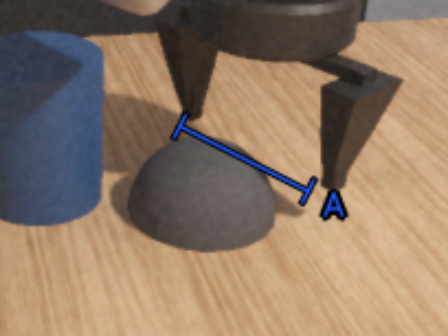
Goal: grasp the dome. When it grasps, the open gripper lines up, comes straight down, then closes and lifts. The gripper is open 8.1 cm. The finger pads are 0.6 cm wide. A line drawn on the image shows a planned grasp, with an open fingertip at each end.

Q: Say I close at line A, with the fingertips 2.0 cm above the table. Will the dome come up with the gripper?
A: No.
